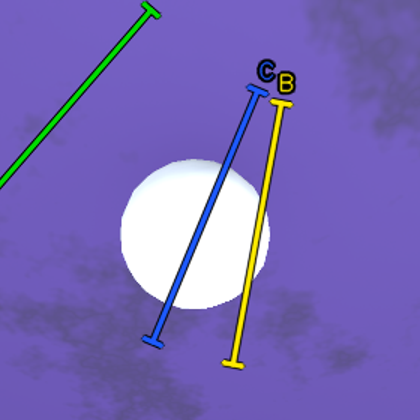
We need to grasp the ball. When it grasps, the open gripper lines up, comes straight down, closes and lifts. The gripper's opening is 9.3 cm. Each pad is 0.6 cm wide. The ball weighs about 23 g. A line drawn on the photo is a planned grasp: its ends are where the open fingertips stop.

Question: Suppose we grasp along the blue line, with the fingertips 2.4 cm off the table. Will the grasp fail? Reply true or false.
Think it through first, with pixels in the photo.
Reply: Open fingertips: (152, 341) and (257, 90)
Way in: clear.
The fingers overlap it by 1.8 cm from their tips.
Width at the pads: 4.1 cm
Once gripped, the pads press on it about 10° from head-on.
Weight: about 23 g
Center of mass: (195, 233), 0.0 cm horizontally from the middle of where it's gripped
The pads can hold that.
Answer: false
